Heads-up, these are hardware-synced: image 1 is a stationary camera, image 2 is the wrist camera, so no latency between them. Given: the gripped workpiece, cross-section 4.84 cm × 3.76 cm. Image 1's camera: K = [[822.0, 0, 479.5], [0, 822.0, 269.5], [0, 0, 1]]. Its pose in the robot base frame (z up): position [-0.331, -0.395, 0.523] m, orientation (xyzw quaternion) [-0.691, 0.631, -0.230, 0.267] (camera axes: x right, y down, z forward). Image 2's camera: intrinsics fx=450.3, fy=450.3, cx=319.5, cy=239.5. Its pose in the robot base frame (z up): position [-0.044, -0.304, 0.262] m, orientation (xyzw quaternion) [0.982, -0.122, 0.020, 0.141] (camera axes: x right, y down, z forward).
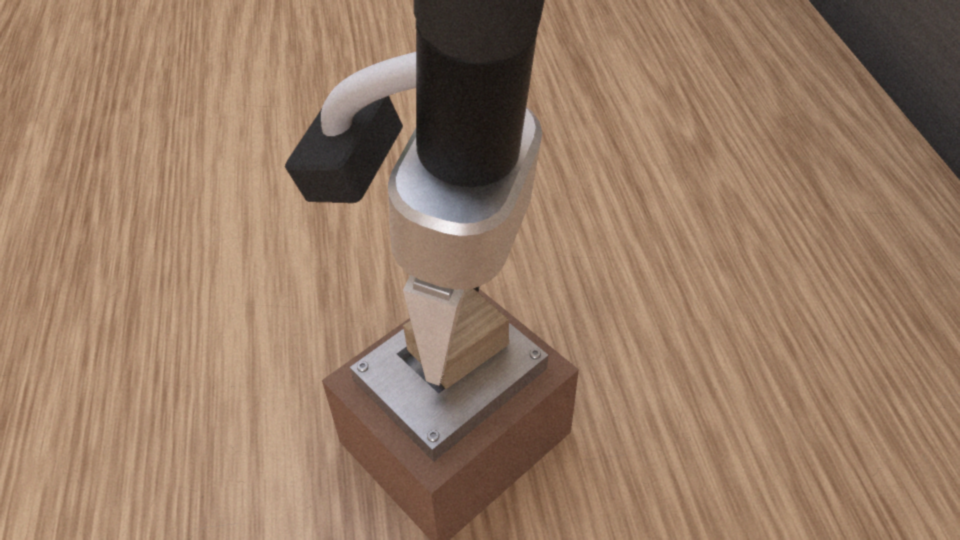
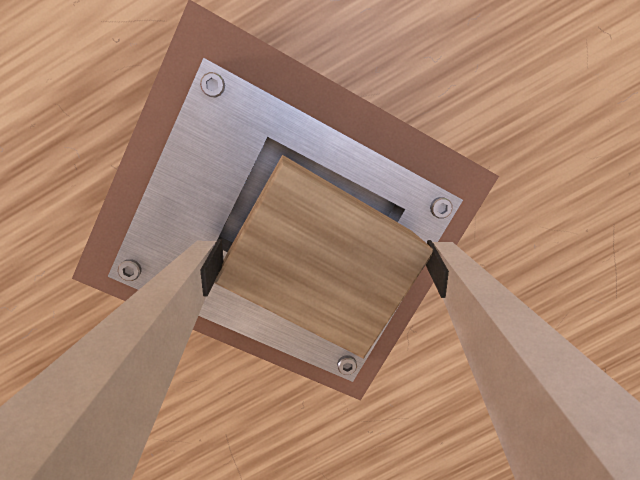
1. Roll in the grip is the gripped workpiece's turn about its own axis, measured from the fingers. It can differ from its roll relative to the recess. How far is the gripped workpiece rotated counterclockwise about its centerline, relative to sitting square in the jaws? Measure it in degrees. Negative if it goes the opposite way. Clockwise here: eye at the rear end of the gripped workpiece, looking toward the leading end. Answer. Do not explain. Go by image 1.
-31
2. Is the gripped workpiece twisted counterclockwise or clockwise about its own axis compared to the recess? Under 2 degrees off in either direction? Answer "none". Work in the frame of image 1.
Clockwise
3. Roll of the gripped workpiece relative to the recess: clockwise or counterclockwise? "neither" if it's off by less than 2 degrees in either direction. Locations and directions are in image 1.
Clockwise
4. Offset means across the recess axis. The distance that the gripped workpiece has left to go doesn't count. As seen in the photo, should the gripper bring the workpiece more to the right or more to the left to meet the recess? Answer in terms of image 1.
It should bring it more to the left.
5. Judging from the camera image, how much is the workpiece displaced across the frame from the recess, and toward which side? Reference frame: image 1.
5.9 mm toward the right
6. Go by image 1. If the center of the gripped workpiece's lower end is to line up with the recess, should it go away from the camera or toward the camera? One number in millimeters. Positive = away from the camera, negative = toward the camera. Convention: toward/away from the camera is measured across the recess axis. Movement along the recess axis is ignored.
-0.4
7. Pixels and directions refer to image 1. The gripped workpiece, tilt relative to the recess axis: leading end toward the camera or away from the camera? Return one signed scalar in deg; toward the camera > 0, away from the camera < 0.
1
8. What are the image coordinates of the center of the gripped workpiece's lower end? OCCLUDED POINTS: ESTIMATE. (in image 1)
(458, 347)
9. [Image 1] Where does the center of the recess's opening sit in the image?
(448, 349)
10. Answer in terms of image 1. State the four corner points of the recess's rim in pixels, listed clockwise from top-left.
(396, 353), (457, 308), (500, 345), (438, 393)
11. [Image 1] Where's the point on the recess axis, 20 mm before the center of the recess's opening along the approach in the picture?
(447, 329)
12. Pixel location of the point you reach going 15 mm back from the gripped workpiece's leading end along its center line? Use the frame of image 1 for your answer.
(456, 332)
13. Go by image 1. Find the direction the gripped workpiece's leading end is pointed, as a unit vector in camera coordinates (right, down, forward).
[0.04, 0.67, 0.74]
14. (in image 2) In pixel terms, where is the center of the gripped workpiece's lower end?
(318, 243)
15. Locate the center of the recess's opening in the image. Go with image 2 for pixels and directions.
(310, 227)
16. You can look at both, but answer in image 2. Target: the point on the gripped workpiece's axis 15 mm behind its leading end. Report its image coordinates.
(322, 256)
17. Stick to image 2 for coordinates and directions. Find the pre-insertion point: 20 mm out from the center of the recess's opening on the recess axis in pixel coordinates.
(313, 245)
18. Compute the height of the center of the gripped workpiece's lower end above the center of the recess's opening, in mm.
0.7
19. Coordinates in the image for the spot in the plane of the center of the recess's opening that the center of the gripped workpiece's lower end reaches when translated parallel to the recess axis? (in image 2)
(318, 242)
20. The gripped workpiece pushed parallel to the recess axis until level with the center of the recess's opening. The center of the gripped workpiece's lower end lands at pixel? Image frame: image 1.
(458, 348)
